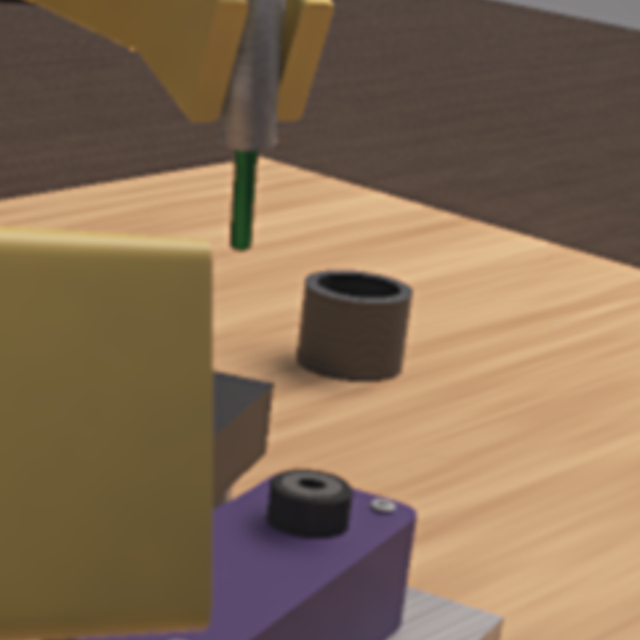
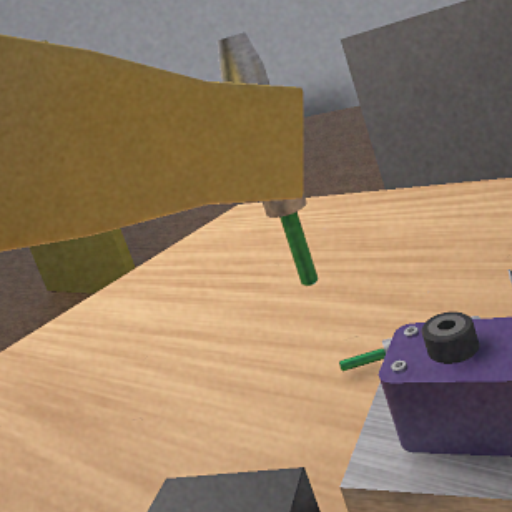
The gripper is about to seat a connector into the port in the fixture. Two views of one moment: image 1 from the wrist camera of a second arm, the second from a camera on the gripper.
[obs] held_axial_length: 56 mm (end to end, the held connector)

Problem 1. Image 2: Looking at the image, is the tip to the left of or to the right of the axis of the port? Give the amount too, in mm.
28 mm left

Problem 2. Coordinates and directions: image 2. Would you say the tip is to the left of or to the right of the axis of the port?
left
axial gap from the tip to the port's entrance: 29 mm

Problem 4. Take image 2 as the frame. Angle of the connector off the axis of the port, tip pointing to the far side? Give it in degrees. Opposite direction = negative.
2.0

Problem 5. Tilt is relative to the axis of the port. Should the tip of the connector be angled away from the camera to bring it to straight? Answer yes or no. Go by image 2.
no

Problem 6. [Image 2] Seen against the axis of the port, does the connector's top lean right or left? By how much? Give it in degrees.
0.8° right
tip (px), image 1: (240, 249)
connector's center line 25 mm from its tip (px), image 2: (276, 178)
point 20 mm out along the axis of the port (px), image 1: (326, 365)
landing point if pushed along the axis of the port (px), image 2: (348, 396)
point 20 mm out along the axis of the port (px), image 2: (425, 254)

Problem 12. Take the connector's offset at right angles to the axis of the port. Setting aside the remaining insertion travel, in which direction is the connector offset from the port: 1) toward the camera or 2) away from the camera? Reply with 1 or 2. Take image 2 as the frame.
1

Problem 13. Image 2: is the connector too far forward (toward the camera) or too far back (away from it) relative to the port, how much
too far forward, 17 mm
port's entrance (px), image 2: (446, 325)
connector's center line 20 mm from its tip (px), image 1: (247, 131)
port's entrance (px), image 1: (312, 484)
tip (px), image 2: (310, 282)
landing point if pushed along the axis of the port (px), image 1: (223, 410)
